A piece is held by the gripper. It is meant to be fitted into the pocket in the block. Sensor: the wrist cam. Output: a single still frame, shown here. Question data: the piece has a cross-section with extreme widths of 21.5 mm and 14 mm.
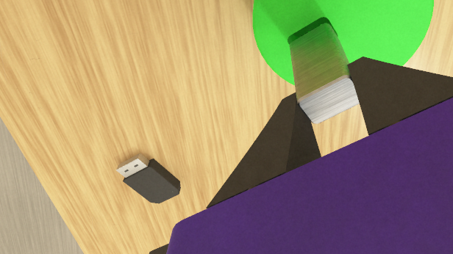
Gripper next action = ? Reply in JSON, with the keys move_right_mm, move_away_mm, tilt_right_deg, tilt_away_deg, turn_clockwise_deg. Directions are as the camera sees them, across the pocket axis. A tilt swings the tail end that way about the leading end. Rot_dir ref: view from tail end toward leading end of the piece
{"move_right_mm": -0.2, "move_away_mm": 0.4, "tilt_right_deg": 0, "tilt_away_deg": 0, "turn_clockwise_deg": 0}
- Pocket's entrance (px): (312, 38)
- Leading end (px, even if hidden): (314, 43)
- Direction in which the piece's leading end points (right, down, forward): [0.00, -0.52, 0.85]
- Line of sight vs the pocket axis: 27 deg
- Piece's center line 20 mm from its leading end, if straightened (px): (320, 65)
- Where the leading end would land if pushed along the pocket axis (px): (312, 37)
